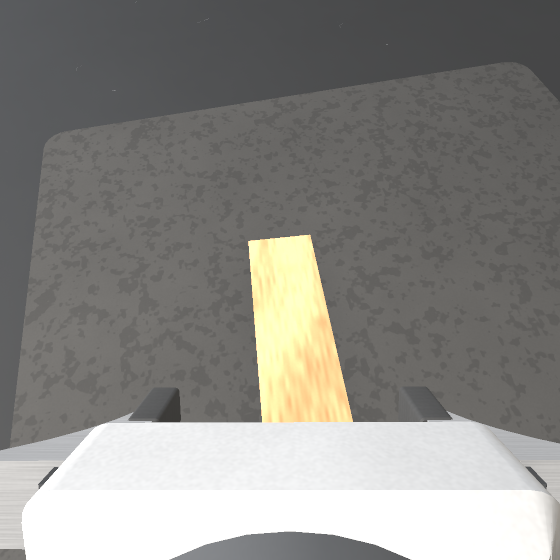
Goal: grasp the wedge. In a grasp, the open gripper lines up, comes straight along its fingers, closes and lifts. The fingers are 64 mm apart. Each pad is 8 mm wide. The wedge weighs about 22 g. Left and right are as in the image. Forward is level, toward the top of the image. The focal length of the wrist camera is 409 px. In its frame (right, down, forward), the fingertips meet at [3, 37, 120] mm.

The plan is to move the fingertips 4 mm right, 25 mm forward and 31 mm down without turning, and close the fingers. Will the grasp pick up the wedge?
Yes

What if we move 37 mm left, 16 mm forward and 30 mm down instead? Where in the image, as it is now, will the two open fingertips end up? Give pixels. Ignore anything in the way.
[108, 382] and [276, 381]

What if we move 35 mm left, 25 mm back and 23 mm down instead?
[76, 503] and [279, 503]

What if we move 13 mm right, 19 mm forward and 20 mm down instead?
[236, 364] and [414, 363]

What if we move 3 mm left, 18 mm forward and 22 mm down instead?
[193, 370] and [370, 369]

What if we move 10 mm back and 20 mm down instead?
[191, 452] and [388, 452]

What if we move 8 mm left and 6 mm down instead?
[157, 409] and [366, 408]
